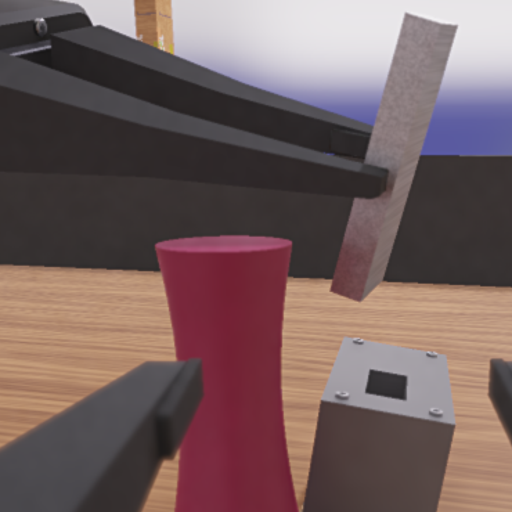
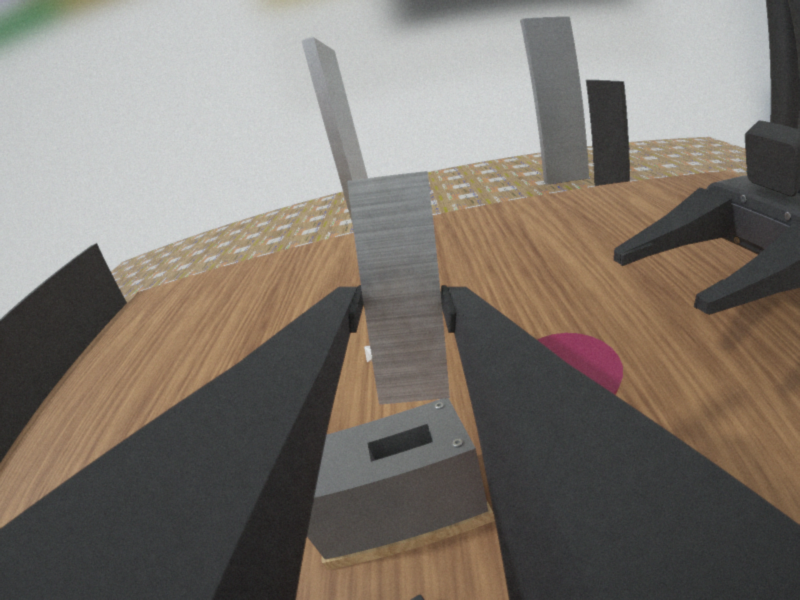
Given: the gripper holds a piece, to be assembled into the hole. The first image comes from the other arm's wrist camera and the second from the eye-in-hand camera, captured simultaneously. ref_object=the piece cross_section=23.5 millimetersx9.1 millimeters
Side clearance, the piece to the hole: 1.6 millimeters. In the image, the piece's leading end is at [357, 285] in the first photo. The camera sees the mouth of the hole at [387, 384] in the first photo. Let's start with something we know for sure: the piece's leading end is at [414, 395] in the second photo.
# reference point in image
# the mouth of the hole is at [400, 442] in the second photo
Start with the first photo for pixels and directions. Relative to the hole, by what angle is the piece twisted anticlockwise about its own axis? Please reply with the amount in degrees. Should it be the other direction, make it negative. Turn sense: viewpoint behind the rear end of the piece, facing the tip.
-11

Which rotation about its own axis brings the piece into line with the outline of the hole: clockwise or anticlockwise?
Anticlockwise

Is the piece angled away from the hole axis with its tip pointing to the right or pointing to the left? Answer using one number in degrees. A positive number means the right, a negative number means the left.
-6

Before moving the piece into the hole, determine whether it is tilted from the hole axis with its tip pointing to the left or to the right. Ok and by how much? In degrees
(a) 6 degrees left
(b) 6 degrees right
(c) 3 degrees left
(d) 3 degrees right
a

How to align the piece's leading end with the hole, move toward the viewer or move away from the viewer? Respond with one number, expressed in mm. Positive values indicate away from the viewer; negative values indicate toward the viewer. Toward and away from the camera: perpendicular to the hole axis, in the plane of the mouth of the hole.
10.4

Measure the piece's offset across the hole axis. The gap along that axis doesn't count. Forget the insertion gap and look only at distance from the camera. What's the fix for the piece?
Move it away from the camera.

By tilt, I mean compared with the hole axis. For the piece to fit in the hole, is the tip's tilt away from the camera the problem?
Yes

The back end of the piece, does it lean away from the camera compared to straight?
No

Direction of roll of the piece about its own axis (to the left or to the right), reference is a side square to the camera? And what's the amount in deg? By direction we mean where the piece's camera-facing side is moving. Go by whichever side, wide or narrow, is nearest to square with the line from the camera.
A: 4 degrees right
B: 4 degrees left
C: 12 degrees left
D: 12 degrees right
C

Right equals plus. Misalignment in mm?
-13.9 mm
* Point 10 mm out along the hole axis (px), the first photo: [393, 353]
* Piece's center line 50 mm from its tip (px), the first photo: [407, 108]
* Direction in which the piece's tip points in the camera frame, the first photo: [-0.25, 0.86, 0.44]
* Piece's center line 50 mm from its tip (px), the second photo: [396, 247]
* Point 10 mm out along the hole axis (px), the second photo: [393, 424]
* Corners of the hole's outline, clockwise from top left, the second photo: [367, 442], [427, 423], [434, 441], [370, 461]
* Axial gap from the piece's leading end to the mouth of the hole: 30.2 mm
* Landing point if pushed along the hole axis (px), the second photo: [432, 455]
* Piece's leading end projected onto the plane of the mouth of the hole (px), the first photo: [339, 385]

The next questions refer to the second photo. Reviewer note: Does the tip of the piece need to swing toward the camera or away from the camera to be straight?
The tip needs to swing 6° away from the camera.

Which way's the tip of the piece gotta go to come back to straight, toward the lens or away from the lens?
Away
